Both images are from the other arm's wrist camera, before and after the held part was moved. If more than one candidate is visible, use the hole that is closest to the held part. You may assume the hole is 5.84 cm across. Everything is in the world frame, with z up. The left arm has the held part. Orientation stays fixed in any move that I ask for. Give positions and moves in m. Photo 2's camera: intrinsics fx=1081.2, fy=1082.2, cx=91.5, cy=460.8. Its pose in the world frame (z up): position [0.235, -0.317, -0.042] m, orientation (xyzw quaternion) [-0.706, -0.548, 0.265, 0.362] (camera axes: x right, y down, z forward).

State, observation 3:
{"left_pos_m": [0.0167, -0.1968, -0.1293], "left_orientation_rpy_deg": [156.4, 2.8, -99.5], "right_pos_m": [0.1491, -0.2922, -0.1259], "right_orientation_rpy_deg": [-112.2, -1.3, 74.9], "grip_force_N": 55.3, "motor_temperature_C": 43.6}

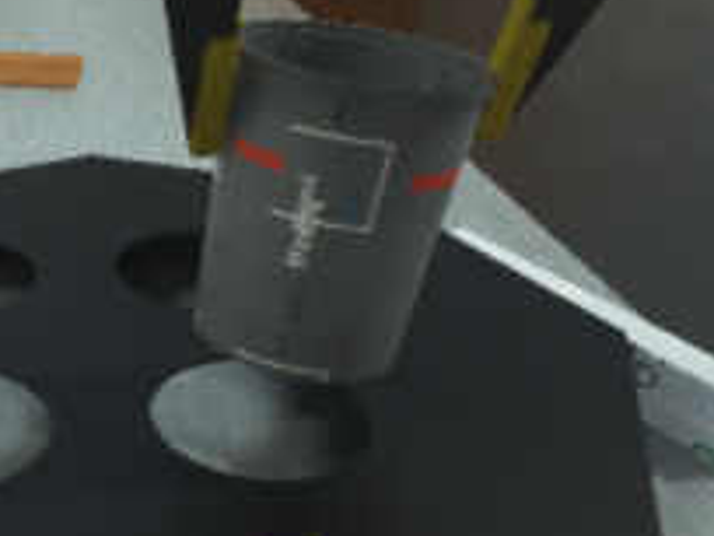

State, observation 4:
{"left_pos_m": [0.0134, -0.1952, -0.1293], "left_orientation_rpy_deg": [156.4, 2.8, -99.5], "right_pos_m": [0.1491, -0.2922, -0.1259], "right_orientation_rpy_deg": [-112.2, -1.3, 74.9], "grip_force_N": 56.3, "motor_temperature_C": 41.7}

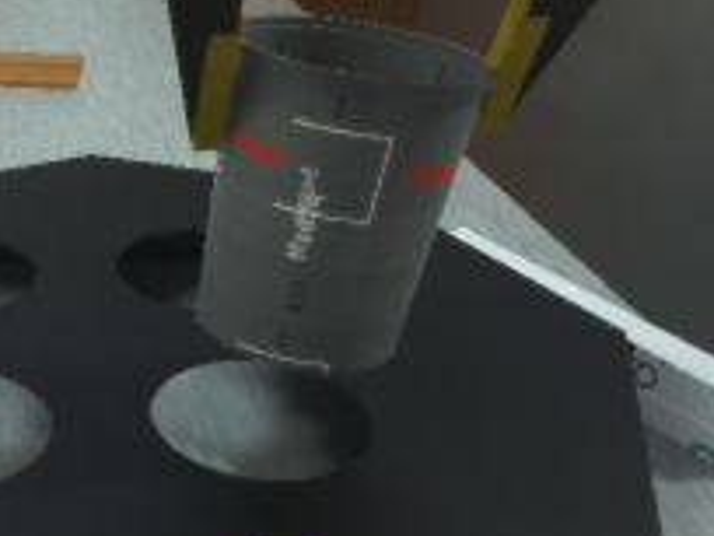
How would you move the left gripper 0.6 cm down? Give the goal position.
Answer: [0.0134, -0.1952, -0.1353]
